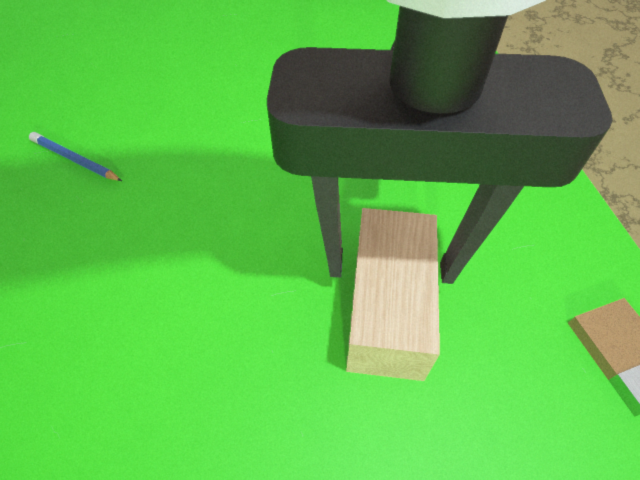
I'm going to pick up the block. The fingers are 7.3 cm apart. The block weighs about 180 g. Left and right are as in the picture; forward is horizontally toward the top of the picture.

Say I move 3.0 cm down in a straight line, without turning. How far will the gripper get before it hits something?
About 2.4 cm
